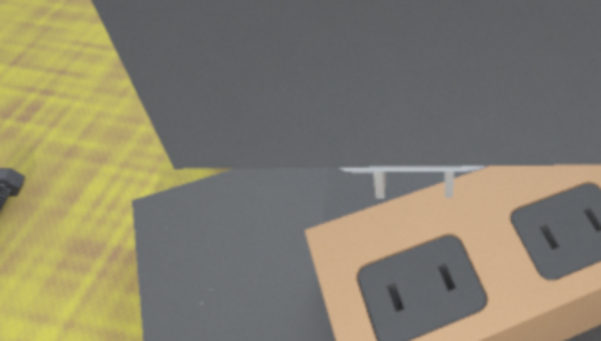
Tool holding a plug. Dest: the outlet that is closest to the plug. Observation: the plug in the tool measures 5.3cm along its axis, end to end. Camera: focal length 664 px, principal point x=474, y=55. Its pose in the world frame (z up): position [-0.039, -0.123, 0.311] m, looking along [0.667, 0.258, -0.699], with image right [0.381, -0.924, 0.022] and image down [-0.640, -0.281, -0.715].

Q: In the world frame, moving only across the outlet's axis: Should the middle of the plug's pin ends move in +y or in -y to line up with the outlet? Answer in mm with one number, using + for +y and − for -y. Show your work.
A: Move right ≈ -0.1 mm, along [0.49, -0.87, 0.00]
Move away from the camera ≈ 0.1 mm, along [0.87, 0.49, 0.00]
y: -0.1 × -0.87 + 0.1 × 0.49 = 0.1 mm
Answer: 0.1

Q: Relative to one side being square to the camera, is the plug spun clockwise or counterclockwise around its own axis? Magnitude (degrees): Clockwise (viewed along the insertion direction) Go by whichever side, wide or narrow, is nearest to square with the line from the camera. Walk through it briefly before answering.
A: Across its lower end, its midline runs from x=377, y=185 to x=452, y=184
Square to the camera, that would run from x=377, y=186 to x=452, y=183
So it's rolled about 2° clockwise
Answer: Clockwise, 2°

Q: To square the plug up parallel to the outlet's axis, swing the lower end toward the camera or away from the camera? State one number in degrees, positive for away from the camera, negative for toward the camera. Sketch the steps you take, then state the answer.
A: If it were straight, the plug would be seen about 35° from end-on
It's seen about 32° from end-on
Its tail end leans 35 - 32 = 3° toward the camera, so its lower end points away from the camera
Answer: -3

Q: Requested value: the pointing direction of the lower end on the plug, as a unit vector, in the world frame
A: [0.02, 0.04, -1.00]

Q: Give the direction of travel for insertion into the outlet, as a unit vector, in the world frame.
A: [0.00, 0.00, -1.00]

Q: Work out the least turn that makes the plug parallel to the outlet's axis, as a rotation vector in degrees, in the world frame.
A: [-3, 1, 0]

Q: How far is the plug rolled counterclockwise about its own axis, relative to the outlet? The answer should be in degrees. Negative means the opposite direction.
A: -21

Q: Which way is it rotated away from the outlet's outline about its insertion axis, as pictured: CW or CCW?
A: CW

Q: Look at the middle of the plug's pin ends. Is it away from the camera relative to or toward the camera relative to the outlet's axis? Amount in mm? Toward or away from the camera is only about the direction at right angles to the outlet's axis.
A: Toward, 0.1 mm
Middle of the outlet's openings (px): x=421, y=287
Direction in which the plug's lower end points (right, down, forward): [-0.05, 0.69, 0.73]
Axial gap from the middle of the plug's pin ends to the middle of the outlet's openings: 41.3 mm
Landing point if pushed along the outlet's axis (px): x=422, y=287
